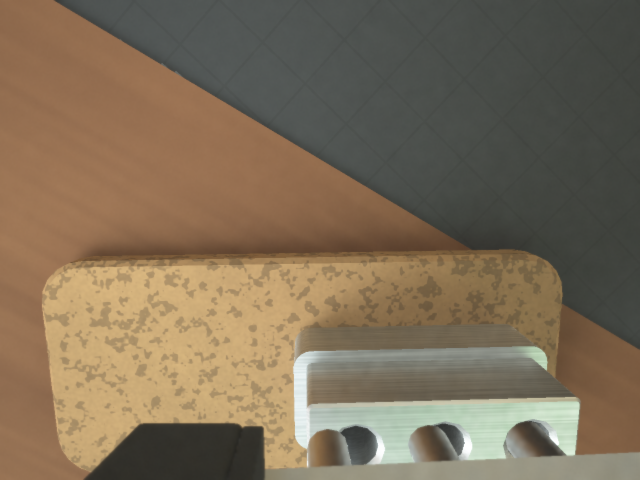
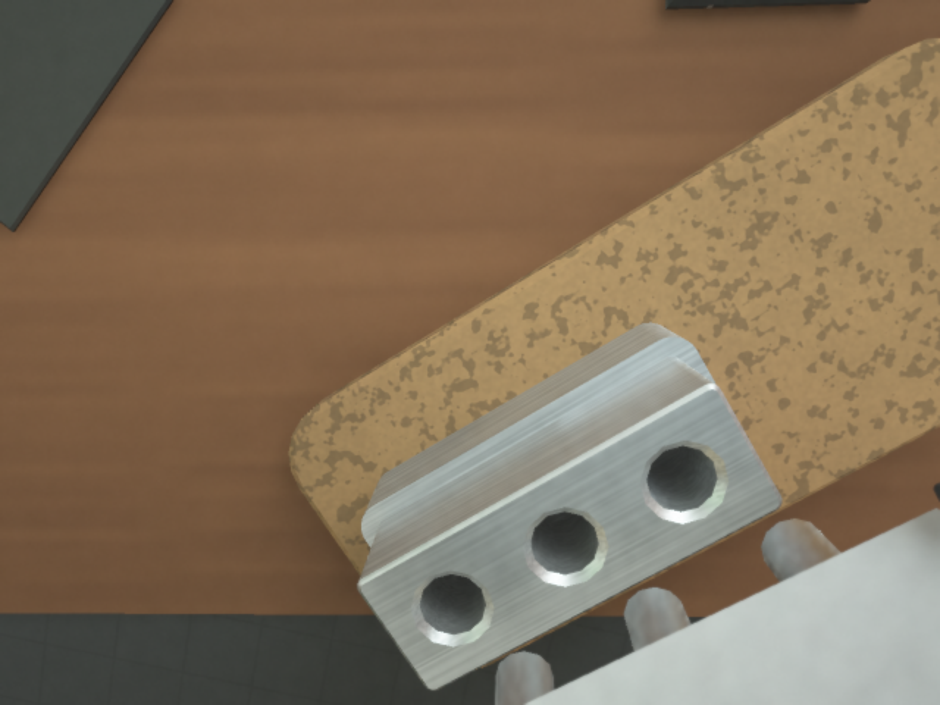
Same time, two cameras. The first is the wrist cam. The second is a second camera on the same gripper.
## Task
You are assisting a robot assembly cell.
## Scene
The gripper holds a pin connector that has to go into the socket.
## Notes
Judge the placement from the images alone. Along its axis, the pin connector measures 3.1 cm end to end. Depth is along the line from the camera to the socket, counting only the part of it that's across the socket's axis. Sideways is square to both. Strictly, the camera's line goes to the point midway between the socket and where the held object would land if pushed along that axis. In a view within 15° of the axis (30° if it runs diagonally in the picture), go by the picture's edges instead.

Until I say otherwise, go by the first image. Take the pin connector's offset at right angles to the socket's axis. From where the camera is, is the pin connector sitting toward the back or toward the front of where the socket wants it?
front

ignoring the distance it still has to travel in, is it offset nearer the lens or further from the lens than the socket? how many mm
nearer the lens, 7 mm

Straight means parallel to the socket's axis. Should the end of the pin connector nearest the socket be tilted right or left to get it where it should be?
right

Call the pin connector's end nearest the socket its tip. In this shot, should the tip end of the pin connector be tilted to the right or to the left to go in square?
It should be tilted to the right.

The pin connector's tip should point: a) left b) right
b

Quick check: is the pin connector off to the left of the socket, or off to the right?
It's off to the left.

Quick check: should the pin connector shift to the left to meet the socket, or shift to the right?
It should shift to the right.

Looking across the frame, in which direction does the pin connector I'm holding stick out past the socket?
To the left.
